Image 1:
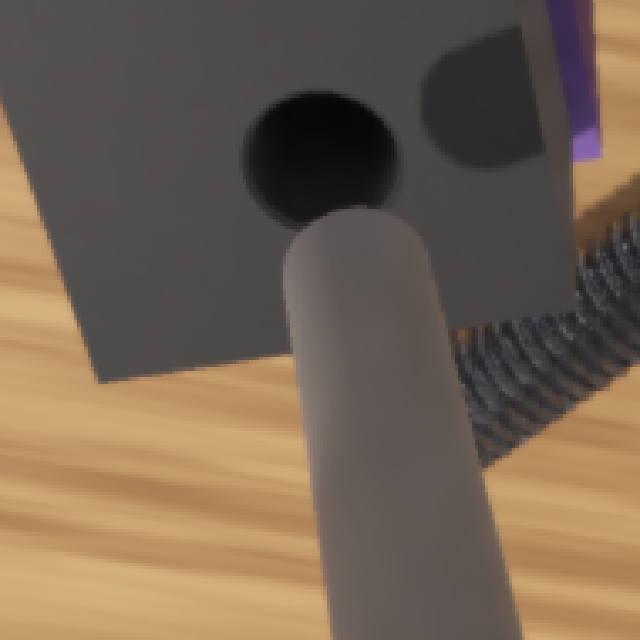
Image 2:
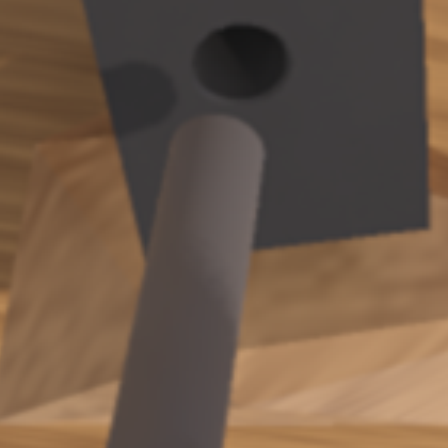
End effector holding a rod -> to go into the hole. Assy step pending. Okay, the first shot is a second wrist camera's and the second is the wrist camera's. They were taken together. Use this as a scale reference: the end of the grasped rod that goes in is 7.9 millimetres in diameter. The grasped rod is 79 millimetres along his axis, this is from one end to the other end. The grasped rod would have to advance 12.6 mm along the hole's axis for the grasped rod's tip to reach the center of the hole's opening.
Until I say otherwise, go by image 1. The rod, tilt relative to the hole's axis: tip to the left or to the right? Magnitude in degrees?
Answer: 9.3° left
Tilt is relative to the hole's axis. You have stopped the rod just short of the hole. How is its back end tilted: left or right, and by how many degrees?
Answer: Right, 9.3°
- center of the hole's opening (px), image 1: (323, 164)
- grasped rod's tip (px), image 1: (356, 273)
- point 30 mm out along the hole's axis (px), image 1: (270, 452)
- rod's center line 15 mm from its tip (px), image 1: (386, 425)
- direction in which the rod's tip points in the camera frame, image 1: [-0.18, -0.54, 0.82]
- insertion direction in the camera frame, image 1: [-0.01, -0.54, 0.84]
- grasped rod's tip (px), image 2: (217, 151)
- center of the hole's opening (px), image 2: (240, 65)
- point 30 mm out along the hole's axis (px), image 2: (266, 302)
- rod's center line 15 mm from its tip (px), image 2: (195, 275)
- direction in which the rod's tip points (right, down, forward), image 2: [0.15, -0.74, 0.66]
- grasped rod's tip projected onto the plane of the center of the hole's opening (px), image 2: (209, 63)
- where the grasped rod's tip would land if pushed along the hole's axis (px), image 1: (371, 166)
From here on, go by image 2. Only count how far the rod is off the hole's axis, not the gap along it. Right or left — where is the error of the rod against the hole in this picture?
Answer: Left
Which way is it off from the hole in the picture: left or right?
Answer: Left
